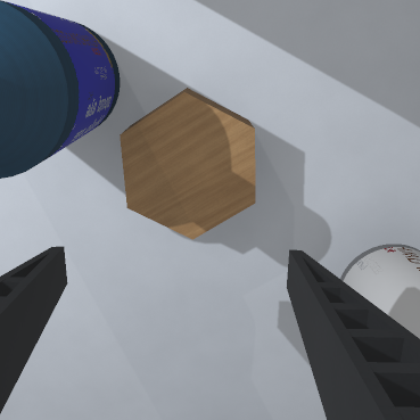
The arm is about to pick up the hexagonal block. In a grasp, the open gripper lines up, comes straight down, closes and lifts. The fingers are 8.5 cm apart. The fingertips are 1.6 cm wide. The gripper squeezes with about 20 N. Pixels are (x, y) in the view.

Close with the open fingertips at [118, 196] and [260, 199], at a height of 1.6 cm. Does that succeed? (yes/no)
yes
